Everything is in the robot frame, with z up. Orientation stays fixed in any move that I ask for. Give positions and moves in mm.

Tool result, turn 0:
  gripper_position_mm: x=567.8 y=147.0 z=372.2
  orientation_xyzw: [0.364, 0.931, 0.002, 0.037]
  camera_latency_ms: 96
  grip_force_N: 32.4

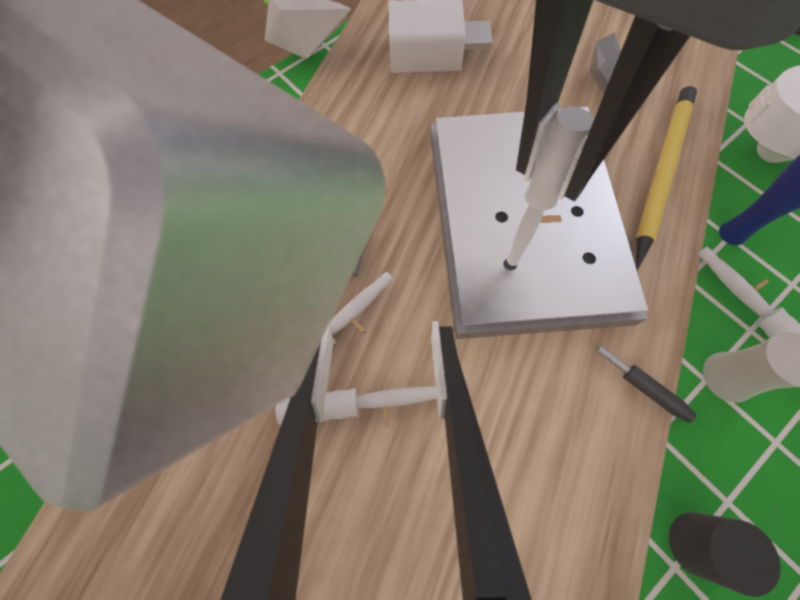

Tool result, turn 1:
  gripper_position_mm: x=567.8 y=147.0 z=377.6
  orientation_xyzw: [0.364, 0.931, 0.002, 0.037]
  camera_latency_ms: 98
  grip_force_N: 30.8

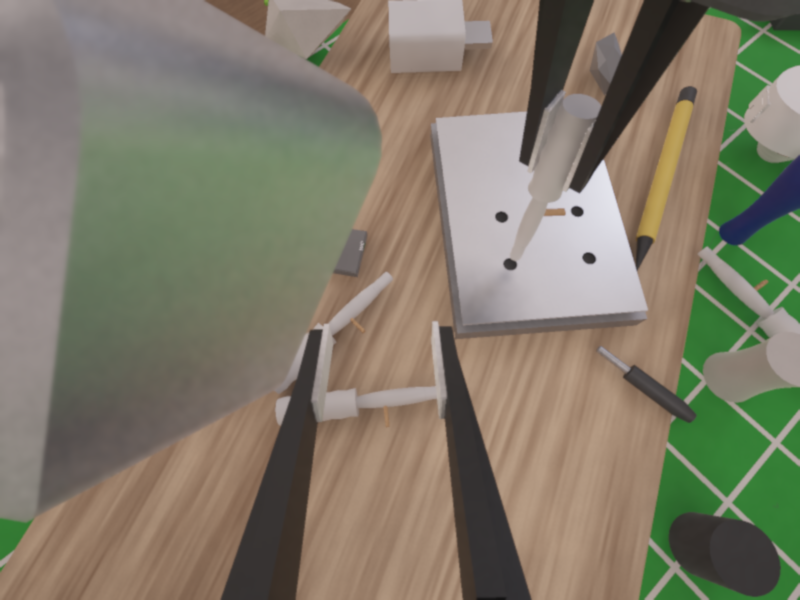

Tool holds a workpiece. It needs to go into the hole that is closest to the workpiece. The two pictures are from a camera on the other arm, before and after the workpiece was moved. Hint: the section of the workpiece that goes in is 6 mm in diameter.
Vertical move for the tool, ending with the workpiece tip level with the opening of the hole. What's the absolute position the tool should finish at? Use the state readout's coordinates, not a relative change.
x=567.8 y=147.0 z=365.9
